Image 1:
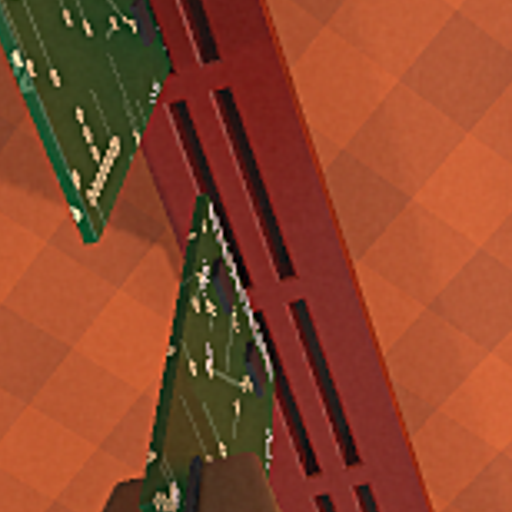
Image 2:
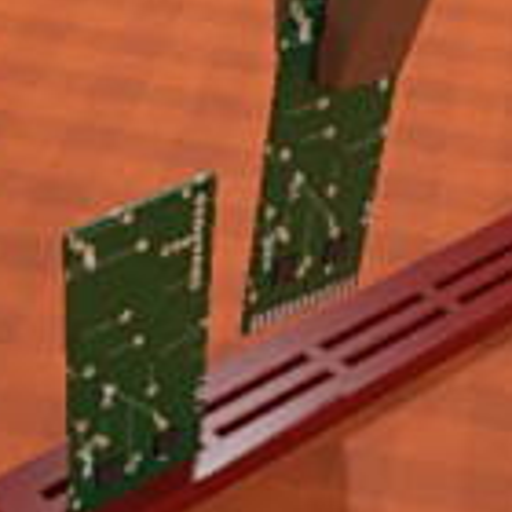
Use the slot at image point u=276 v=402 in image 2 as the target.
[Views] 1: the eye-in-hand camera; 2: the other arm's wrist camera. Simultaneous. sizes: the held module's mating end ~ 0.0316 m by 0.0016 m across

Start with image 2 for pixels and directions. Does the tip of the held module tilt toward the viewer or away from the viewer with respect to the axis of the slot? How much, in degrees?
Toward, 3°
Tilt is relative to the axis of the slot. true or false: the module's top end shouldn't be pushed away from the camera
true
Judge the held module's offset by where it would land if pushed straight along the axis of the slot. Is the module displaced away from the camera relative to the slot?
Yes
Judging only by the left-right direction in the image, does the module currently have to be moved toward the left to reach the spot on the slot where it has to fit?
Yes
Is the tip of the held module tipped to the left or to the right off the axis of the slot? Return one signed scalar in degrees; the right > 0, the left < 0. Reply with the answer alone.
-3
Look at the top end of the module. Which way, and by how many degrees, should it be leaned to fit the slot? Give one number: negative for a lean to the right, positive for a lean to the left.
+3°
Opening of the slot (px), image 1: (211, 199)
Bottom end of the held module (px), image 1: (237, 287)
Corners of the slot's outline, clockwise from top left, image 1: (166, 105), (184, 100), (252, 287), (236, 292)
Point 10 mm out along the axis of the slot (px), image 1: (204, 226)
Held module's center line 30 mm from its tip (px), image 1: (223, 410)
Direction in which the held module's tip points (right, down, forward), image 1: [-0.02, -0.48, 0.88]
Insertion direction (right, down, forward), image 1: [-0.01, -0.41, 0.91]
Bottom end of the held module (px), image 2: (299, 311)
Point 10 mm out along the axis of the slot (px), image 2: (280, 362)
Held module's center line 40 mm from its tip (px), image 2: (330, 125)
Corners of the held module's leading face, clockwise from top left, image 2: (239, 333), (350, 287), (356, 291), (244, 337)
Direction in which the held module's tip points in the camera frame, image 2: [-0.14, 0.75, 0.65]
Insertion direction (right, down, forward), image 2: [-0.09, 0.72, 0.69]
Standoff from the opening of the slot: 17 mm
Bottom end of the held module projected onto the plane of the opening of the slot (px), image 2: (291, 380)
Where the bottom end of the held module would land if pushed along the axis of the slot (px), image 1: (246, 237)
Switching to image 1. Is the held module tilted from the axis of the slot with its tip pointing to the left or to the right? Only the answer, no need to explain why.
Left
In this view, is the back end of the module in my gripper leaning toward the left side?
No
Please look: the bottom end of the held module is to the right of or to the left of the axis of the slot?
Right
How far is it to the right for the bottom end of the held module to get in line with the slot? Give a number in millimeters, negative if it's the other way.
-6
